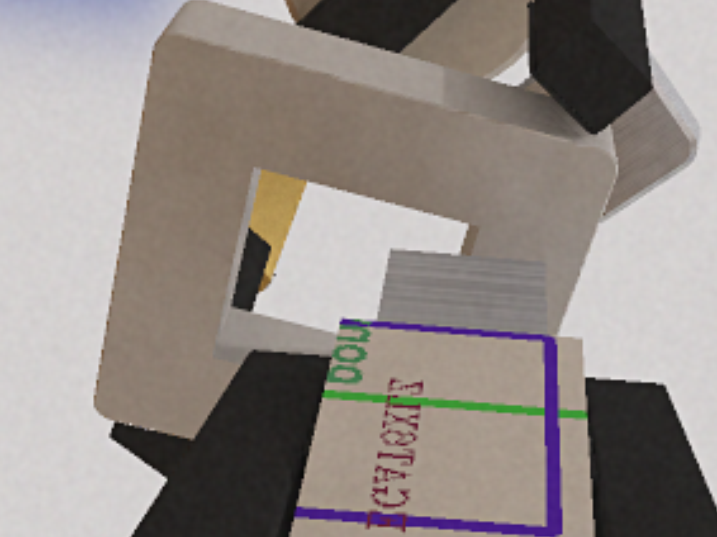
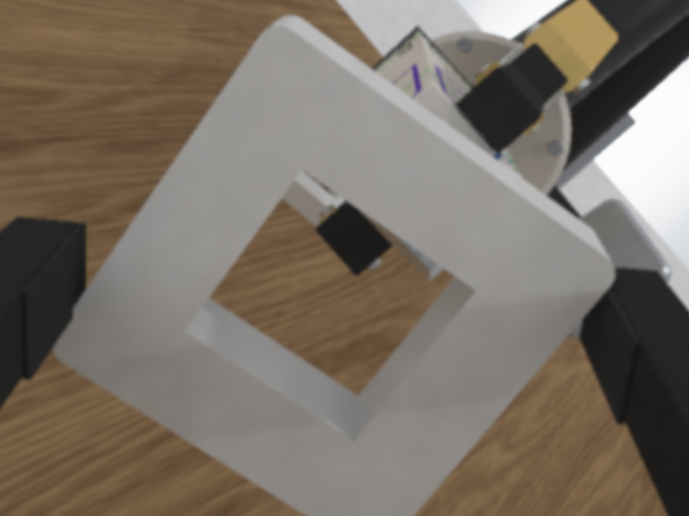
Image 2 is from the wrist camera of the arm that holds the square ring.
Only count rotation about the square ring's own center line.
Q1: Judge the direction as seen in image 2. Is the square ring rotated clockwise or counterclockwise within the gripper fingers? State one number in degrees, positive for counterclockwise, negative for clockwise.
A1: -31

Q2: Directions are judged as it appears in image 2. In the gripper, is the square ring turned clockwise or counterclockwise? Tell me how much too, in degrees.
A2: 31 degrees clockwise
